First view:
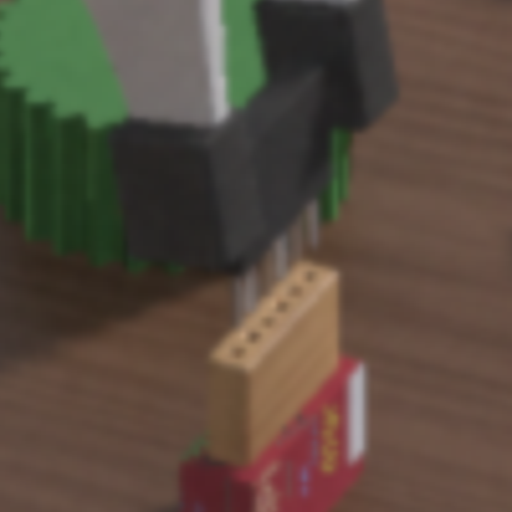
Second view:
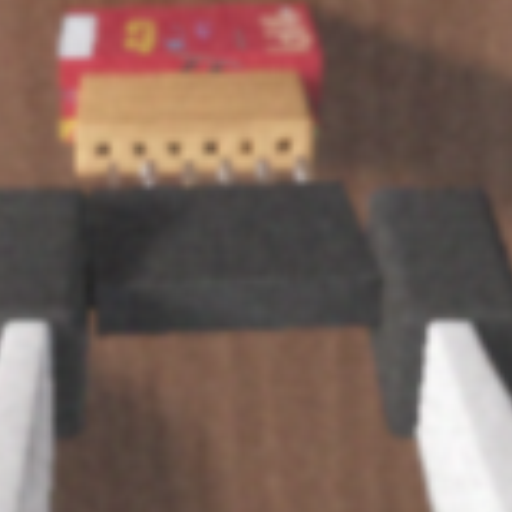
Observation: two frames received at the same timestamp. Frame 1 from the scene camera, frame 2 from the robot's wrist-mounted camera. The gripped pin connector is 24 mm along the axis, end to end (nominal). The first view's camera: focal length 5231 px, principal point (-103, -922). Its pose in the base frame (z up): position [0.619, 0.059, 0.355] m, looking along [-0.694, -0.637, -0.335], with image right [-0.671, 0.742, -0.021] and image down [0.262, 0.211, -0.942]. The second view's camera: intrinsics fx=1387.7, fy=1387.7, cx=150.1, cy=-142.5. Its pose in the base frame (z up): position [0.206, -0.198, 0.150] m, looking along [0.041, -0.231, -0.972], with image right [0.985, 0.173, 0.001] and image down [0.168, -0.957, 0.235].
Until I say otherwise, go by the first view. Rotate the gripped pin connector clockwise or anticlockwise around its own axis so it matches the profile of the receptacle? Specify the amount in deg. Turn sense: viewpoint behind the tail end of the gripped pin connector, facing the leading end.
1° anticlockwise
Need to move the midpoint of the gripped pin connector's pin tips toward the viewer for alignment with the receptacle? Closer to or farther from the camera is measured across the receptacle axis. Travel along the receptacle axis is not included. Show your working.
The first view: leading end at (274, 285), receptacle at (272, 313)
The second view: leading end at (206, 163), receptacle at (194, 149)
Let g be the gap along the axis, d the offset away from the first view's camera, and s the offset to the right in the first view
s ≈ 0.2 mm
In the first view it looks 3.1 mm out along the axis: 0.84 g + 0.54 d = 3.1
In the second view it looks 1.0 mm across the axis (right is positive): -0.91 d - 0.41 s = 1.0
Solving: g = 4.5 mm, d = -1.2 mm
Answer: No
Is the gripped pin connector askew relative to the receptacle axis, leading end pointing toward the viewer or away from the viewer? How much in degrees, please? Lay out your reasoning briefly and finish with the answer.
If it were straight, the gripped pin connector would be seen about 57° from end-on
It's seen about 54° from end-on
Its tail end leans 57 - 54 = 3° toward the viewer, so its leading end points away from the viewer
Answer: 3° away
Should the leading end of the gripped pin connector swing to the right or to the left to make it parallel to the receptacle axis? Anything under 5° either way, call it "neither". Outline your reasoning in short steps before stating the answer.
Leading end at (274, 285)
20 mm back along its center line: (269, 133)
If it were straight, that would be at (275, 128)
The difference has a component of 5.4 px to the left
At about 9.1 px/mm, that's 5.4 / 9.1 = 0.6 mm
Its tail end leans asin(0.6 / 20) = 2° that way, so its leading end points to the right
Answer: neither
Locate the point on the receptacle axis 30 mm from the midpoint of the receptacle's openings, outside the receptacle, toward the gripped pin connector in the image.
(273, 78)
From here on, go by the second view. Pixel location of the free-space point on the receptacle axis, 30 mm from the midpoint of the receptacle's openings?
(207, 325)
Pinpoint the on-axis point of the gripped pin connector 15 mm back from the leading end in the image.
(225, 245)
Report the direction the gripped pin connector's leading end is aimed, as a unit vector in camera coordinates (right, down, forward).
[-0.06, -0.23, 0.97]
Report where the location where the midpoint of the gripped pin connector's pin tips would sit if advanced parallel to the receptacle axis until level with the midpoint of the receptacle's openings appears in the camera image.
(204, 143)
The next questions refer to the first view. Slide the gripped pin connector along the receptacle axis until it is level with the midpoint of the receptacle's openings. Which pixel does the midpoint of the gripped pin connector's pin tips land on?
(274, 319)
